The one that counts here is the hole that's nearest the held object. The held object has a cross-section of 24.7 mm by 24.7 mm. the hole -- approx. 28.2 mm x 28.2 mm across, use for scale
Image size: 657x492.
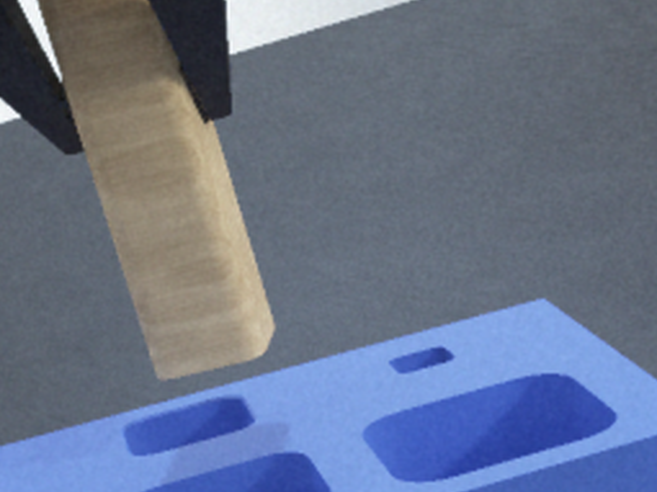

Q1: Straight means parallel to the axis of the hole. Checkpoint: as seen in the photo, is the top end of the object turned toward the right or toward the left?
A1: left
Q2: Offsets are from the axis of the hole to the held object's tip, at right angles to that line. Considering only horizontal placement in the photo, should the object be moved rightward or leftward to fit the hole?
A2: It should be moved leftward.
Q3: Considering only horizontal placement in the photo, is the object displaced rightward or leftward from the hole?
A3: It's displaced rightward.
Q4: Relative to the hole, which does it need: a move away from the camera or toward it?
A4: away
